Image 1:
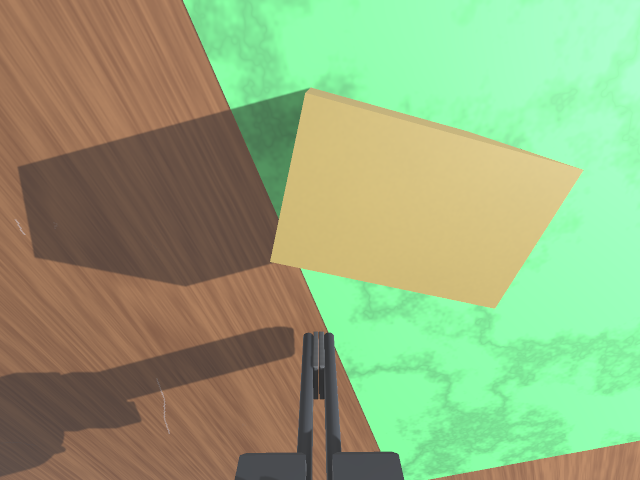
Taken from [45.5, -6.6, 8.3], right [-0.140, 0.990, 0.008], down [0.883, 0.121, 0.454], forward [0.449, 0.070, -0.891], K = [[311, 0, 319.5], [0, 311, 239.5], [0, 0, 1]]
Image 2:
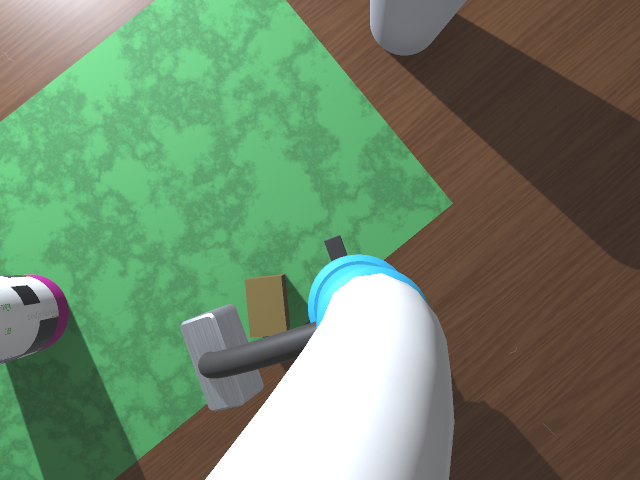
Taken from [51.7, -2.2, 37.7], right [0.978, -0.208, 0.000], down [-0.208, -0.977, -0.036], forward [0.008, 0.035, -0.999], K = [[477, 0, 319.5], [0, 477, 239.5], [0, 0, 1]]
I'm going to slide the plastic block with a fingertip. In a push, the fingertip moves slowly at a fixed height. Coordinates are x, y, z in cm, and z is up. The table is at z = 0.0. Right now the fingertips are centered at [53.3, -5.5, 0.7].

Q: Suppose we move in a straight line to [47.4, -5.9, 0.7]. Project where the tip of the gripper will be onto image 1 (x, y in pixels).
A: [336, 171]

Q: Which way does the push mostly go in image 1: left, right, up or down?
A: up

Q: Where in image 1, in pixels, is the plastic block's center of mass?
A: [390, 182]

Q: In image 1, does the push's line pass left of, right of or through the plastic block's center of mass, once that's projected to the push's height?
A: Left of it

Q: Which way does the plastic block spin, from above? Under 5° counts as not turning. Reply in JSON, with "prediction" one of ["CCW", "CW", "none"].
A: {"prediction": "CW"}
